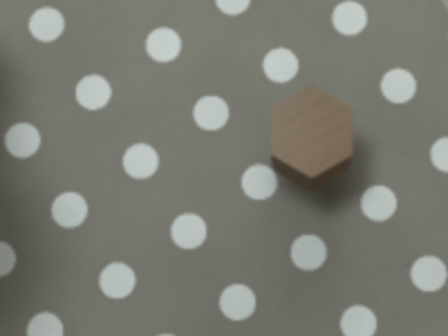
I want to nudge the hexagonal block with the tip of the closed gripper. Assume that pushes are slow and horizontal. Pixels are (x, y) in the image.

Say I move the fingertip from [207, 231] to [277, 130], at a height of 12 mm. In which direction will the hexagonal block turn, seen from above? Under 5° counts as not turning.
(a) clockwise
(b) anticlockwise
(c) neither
a
